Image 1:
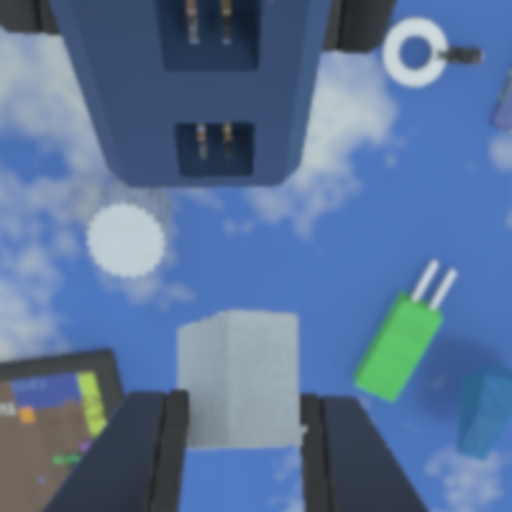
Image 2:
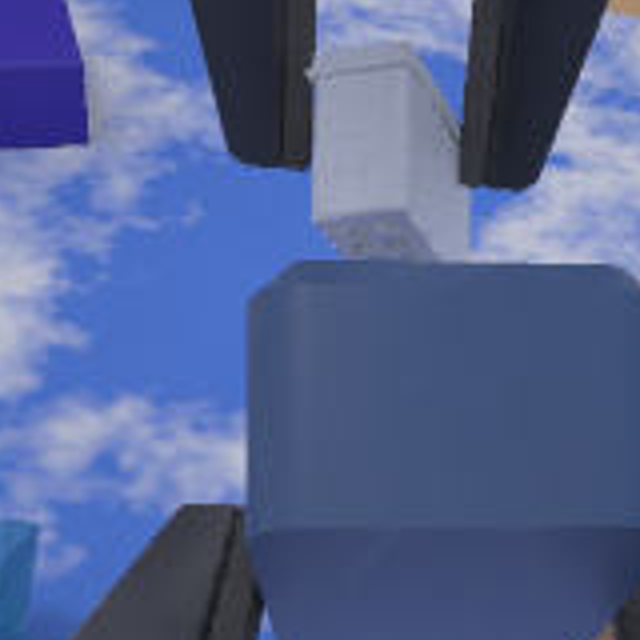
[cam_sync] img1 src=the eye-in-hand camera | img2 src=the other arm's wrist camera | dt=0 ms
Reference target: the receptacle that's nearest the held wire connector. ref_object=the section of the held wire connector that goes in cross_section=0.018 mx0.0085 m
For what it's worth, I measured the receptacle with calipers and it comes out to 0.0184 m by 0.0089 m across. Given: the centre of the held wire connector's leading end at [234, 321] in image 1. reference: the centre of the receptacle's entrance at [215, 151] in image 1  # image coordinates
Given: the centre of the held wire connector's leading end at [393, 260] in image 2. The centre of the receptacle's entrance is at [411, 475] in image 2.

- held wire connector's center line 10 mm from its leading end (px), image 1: [236, 407]
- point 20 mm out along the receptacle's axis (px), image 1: [225, 323]
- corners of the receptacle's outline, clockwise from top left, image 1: [172, 122], [255, 121], [252, 176], [180, 177]
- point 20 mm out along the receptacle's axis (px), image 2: [407, 249]
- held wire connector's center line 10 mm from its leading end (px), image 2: [396, 154]
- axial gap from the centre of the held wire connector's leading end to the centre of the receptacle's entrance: 20 mm
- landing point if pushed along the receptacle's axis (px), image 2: [397, 479]
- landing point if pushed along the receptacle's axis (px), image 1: [225, 155]
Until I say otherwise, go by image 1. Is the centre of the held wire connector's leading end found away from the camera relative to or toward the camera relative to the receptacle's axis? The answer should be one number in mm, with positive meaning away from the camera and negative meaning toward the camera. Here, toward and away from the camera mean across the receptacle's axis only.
+1
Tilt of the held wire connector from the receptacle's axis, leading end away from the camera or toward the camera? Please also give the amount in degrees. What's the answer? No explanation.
3° toward
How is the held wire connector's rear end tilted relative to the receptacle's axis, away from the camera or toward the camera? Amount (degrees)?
3° away
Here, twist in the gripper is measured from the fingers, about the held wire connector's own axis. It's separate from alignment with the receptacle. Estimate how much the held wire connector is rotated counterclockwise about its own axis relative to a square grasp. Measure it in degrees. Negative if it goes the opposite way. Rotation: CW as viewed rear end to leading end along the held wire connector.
-22
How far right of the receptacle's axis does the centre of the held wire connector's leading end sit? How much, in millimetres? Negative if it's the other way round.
+1
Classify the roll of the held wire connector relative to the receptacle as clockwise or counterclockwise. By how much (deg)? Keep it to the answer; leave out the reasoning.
21° clockwise
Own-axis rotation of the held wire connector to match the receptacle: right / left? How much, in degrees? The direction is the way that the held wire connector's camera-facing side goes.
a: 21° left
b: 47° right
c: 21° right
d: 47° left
a
